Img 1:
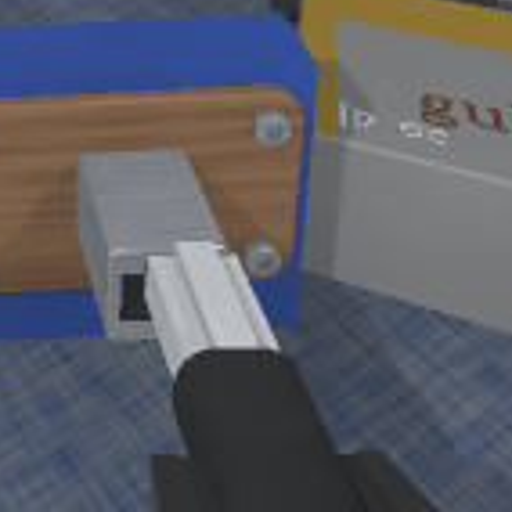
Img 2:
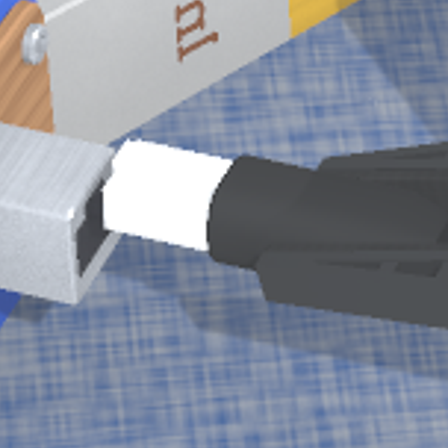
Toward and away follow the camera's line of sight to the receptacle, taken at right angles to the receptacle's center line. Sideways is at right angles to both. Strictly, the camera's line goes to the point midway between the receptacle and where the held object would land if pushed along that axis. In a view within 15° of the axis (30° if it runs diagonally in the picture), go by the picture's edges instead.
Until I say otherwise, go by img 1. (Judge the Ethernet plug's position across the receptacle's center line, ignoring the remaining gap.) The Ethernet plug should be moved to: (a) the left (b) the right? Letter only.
a
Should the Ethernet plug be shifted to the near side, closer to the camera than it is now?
No
